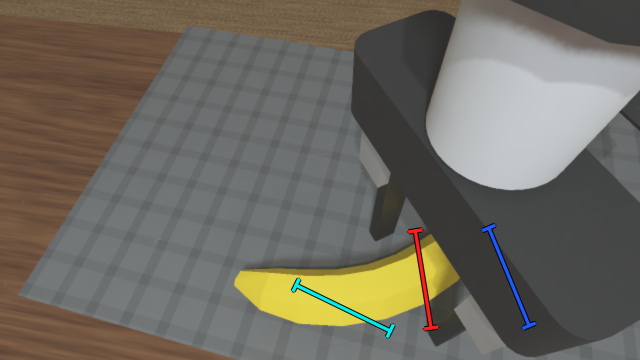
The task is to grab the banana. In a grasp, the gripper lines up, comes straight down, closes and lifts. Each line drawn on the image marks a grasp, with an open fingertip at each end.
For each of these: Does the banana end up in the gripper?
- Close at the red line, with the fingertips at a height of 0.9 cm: Yes
